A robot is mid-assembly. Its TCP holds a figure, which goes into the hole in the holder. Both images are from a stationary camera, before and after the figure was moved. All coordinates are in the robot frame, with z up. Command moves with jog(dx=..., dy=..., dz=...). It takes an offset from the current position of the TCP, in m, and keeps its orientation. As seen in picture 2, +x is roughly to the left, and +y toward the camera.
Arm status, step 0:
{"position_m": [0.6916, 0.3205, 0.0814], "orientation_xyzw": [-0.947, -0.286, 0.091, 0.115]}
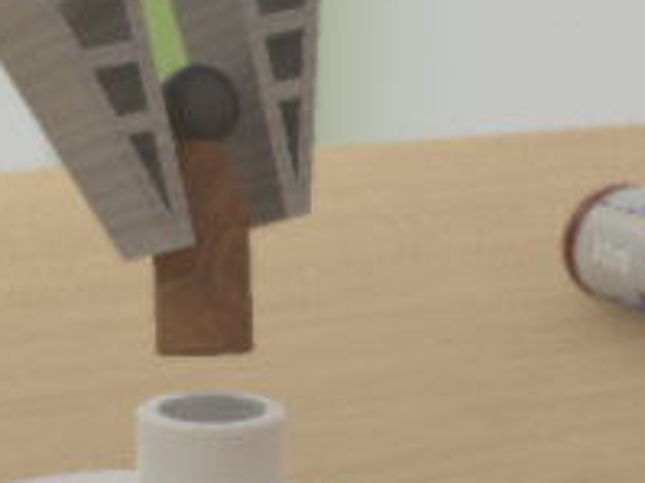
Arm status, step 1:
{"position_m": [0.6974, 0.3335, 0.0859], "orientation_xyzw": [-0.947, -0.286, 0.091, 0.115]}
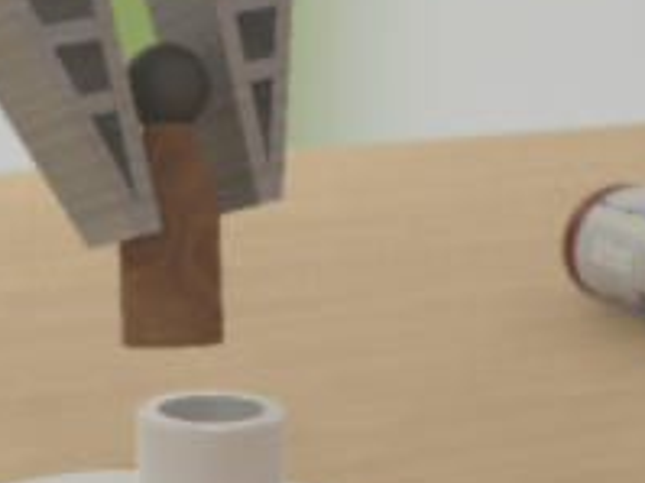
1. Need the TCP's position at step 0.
[0.6916, 0.3205, 0.0814]
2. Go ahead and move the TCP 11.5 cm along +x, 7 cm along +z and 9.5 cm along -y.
jog(dx=0.1150, dy=-0.0950, dz=0.0700)
